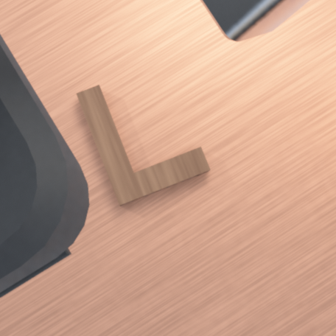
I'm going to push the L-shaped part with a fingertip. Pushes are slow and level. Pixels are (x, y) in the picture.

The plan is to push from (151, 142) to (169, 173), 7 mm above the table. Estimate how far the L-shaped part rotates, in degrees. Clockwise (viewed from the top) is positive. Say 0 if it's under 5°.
8

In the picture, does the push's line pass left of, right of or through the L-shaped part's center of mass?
Right of it

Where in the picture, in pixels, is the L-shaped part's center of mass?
(132, 155)
